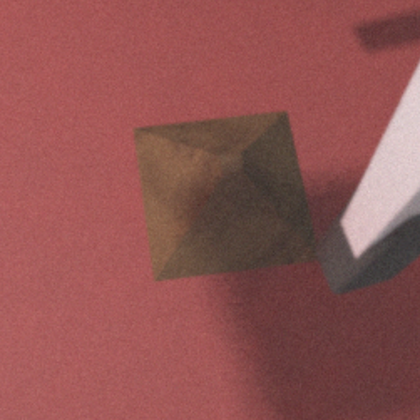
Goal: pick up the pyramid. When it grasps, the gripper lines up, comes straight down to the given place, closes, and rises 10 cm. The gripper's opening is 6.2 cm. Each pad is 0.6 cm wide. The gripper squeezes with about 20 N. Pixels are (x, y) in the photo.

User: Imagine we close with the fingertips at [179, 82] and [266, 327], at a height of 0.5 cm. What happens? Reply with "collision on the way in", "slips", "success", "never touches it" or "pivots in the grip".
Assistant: slips
